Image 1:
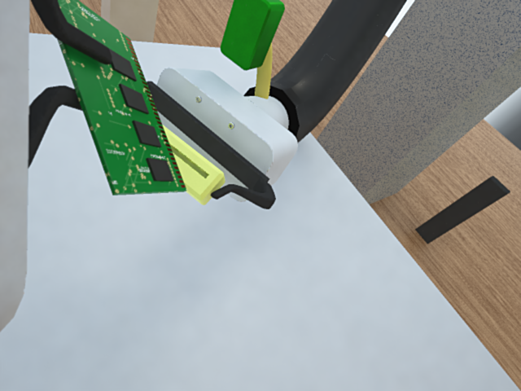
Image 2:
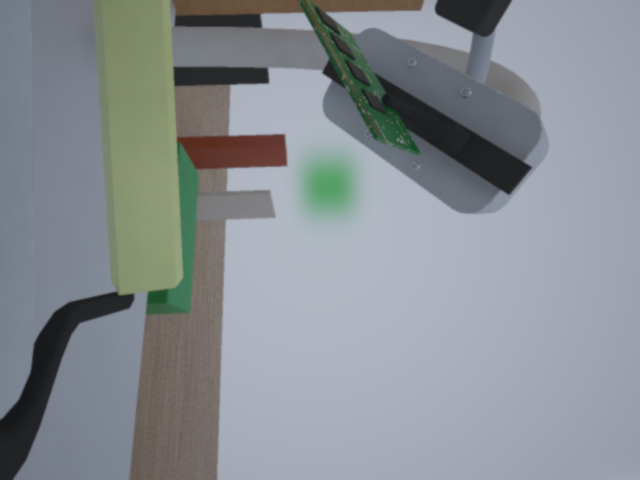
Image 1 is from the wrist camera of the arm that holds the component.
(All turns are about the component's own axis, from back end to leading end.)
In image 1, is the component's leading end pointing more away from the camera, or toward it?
Away

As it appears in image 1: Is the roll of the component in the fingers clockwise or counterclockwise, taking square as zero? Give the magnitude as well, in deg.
23° counterclockwise

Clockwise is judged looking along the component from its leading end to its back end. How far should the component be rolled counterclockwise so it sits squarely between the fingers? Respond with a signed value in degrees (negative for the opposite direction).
23
